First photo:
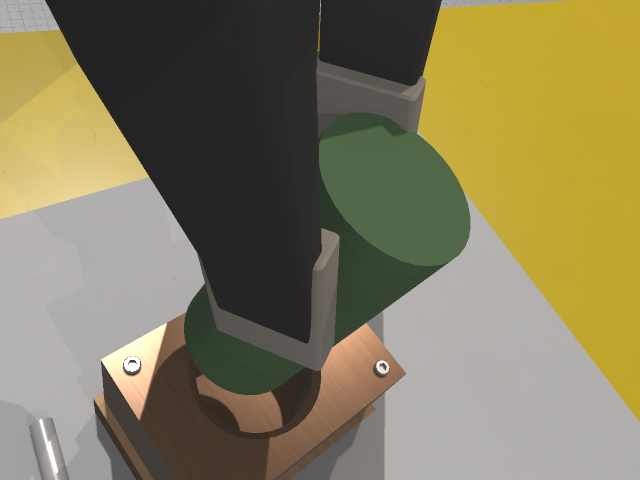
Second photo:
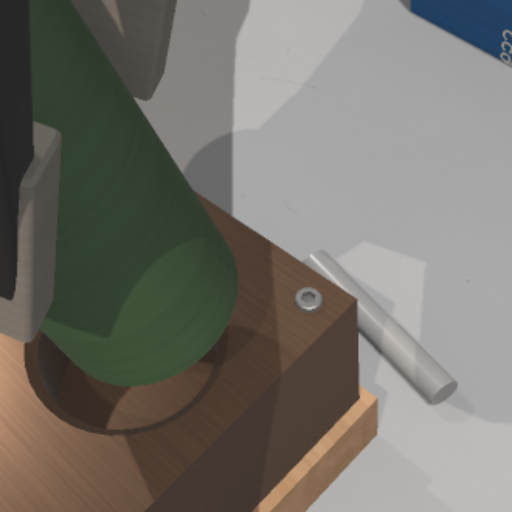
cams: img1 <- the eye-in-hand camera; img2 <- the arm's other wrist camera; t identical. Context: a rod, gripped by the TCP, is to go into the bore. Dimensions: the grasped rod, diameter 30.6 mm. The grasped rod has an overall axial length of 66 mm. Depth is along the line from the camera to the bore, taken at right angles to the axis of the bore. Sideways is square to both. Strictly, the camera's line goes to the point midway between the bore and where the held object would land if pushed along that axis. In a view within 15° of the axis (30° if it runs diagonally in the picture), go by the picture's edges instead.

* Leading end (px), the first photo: [244, 333]
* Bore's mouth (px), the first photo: [256, 370]
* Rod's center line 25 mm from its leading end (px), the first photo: [289, 289]
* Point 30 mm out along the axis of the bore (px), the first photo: [281, 326]
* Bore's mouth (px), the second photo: [123, 337]
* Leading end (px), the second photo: [144, 294]
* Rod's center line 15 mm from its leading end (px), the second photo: [104, 245]
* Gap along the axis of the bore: 1.63 cm
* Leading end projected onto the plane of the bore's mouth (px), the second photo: [160, 348]
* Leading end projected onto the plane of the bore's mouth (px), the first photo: [234, 357]

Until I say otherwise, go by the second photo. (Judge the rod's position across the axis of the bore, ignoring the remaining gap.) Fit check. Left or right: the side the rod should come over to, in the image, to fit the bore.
Left

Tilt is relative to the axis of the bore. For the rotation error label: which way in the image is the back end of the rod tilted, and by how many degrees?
Left, 13.4°

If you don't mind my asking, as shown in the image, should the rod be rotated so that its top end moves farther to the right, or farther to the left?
Its top end should move 13.4° farther to the right.

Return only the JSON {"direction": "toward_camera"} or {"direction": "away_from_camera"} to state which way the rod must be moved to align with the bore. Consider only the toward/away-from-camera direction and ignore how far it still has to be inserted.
{"direction": "away_from_camera"}

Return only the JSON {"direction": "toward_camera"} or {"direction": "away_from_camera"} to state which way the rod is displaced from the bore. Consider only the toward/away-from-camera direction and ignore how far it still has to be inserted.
{"direction": "toward_camera"}
